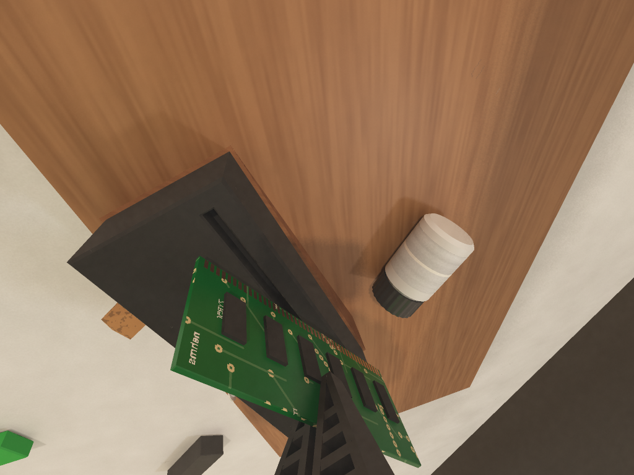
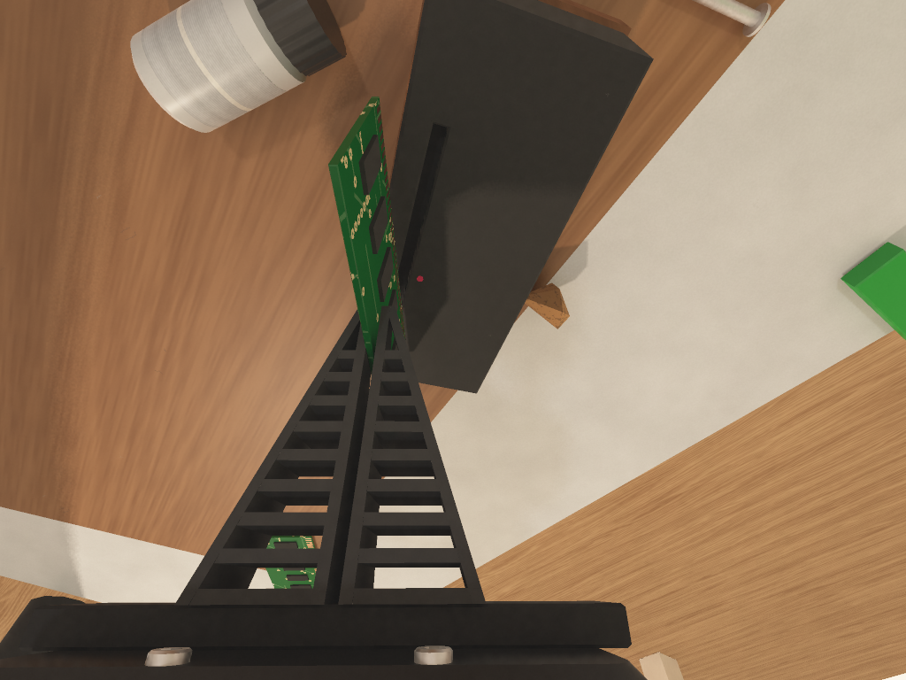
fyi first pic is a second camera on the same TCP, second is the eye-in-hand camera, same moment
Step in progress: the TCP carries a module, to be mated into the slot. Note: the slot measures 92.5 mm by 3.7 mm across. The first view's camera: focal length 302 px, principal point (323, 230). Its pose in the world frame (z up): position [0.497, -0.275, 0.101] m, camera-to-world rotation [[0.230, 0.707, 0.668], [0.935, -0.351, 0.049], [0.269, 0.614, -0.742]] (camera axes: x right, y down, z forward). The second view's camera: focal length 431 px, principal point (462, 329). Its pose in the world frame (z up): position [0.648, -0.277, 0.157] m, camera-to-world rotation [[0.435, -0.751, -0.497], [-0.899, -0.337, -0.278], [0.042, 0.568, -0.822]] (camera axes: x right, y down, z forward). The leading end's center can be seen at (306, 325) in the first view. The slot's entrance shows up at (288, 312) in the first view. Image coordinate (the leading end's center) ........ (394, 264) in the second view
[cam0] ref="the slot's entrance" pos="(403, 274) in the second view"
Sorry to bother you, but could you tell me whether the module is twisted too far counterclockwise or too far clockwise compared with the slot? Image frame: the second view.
Counterclockwise
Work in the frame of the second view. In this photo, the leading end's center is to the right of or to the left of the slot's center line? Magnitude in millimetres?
3 mm left
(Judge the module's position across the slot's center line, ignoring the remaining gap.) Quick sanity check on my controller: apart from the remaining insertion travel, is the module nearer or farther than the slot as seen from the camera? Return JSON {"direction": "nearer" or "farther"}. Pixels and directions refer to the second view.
{"direction": "nearer"}
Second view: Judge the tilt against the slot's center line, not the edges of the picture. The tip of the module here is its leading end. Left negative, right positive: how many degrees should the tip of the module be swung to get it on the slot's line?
-2°
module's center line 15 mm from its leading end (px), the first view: (315, 361)
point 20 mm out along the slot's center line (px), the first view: (295, 361)
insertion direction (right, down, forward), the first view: [-0.19, -0.48, 0.85]
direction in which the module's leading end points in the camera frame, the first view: [-0.23, -0.47, 0.85]
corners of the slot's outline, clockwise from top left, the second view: (432, 125), (447, 130), (385, 366), (376, 365)
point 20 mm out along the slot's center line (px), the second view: (396, 318)
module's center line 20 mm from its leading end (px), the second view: (382, 308)
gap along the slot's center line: 4 mm
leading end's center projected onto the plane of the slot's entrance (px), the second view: (396, 256)
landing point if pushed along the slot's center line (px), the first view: (304, 318)
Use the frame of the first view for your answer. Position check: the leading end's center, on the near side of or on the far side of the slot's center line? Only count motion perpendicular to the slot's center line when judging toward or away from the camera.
far side
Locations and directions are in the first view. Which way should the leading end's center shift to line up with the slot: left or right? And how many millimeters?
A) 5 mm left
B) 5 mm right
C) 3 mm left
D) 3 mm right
A
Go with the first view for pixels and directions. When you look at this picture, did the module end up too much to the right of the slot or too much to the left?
right
